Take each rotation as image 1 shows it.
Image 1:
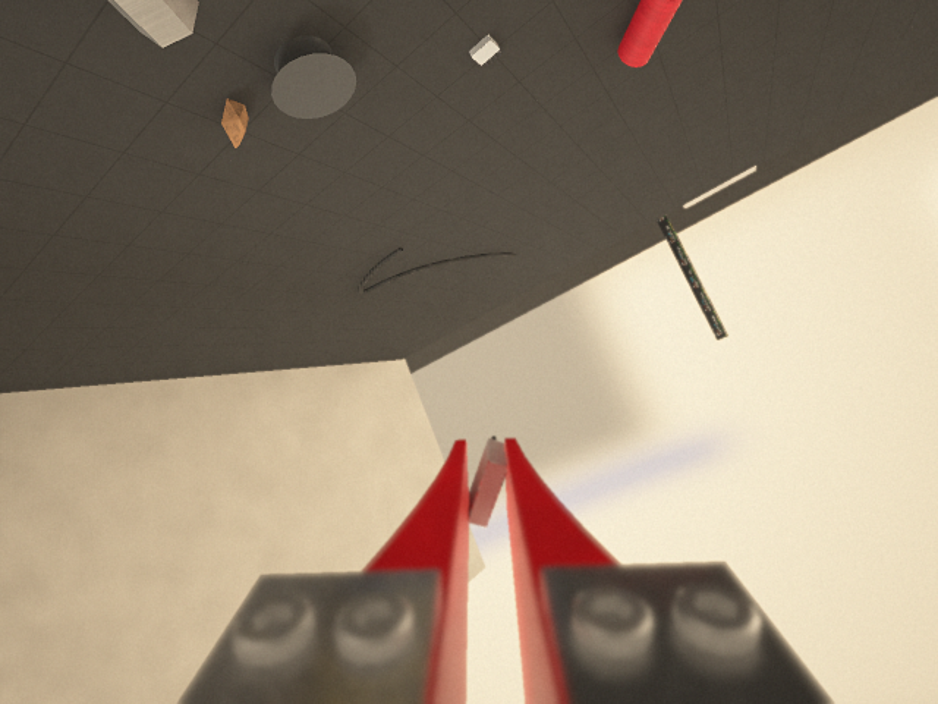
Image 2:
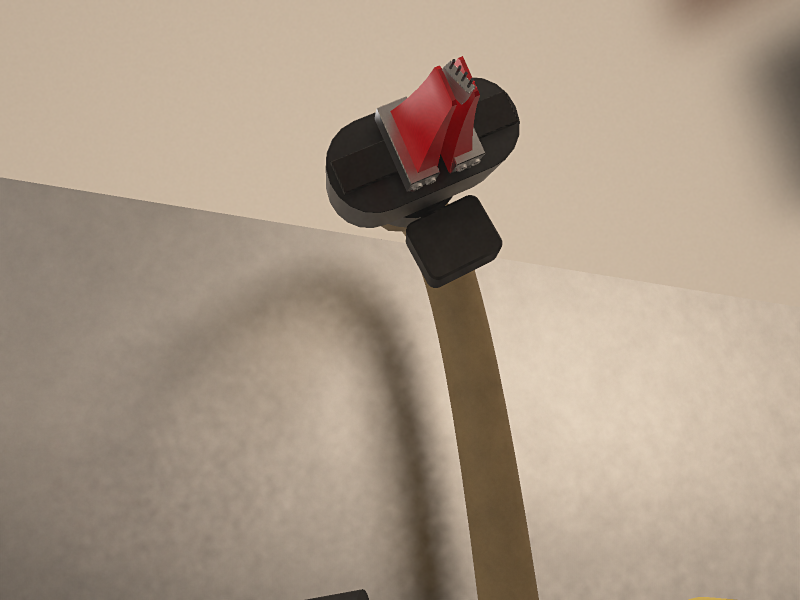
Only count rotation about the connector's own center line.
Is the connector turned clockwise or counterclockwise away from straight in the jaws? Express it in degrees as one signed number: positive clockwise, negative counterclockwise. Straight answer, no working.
20.6
